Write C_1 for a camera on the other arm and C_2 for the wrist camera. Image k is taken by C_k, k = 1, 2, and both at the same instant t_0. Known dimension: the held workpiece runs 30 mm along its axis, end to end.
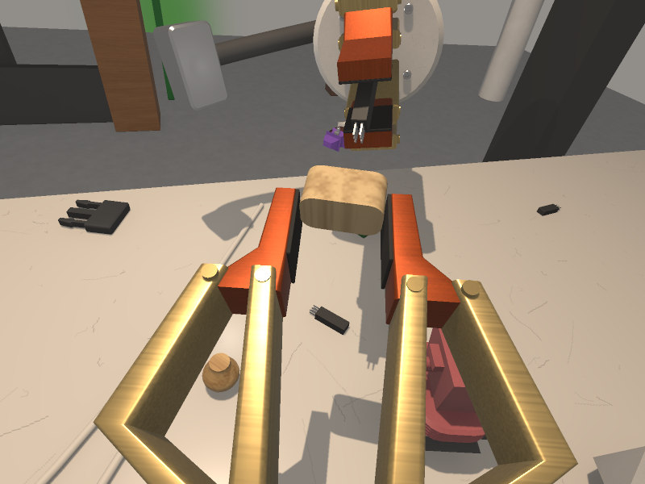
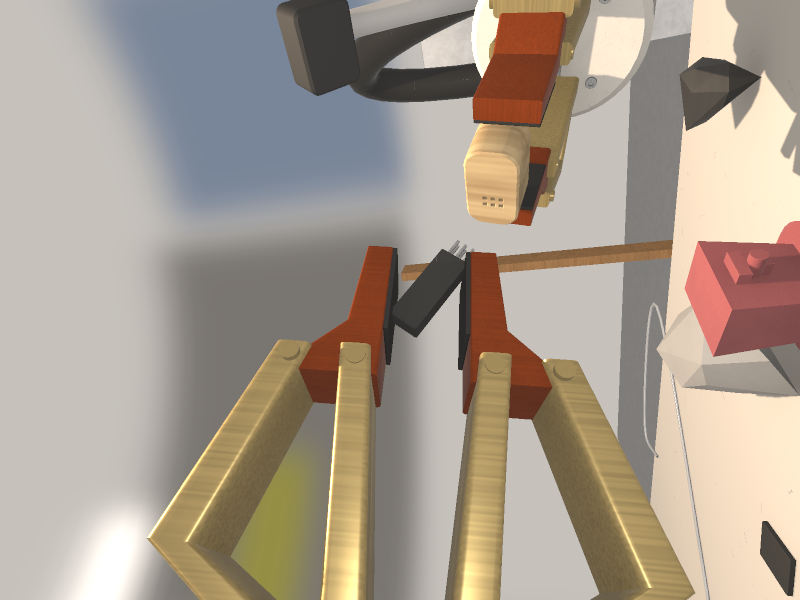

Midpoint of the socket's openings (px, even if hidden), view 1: (358, 185)
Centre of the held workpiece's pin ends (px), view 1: (357, 138)
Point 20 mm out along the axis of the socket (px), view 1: (364, 148)
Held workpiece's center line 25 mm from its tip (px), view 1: (367, 85)
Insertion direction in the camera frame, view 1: [-0.18, 0.82, -0.54]
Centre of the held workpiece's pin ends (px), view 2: (465, 247)
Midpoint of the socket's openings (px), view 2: (492, 202)
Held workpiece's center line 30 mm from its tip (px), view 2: (403, 324)
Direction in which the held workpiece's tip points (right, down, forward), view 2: [0.60, -0.72, 0.34]
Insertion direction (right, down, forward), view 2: [0.34, -0.81, 0.48]
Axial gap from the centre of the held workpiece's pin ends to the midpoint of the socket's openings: 22.4 mm
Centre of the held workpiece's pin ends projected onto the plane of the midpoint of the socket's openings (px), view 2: (485, 193)
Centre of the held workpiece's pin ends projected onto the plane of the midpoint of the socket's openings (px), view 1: (349, 180)

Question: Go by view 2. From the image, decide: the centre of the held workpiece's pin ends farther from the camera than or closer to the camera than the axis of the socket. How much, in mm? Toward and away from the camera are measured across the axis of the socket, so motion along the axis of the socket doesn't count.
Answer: Closer, 2.6 mm

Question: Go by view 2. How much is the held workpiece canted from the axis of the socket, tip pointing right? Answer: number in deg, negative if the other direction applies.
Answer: 16.9

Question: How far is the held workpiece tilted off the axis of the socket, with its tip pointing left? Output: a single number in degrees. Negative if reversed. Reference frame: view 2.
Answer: -16.9

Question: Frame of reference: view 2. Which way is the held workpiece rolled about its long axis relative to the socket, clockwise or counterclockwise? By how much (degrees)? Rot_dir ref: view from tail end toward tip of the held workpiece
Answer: Clockwise, 9.3 degrees

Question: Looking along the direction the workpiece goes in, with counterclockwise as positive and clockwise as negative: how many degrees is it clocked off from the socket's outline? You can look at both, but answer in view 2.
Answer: -9.3°

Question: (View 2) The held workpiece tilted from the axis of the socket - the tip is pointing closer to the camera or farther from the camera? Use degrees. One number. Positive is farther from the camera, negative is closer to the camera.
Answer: -6.3

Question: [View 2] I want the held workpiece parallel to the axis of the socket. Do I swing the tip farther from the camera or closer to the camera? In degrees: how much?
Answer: Farther, 6.3 degrees

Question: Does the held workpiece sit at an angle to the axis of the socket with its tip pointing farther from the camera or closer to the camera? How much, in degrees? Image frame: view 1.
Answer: Farther, 18.0 degrees

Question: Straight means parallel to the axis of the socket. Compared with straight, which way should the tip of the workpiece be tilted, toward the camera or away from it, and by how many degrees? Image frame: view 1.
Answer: Toward the camera, 18.0°
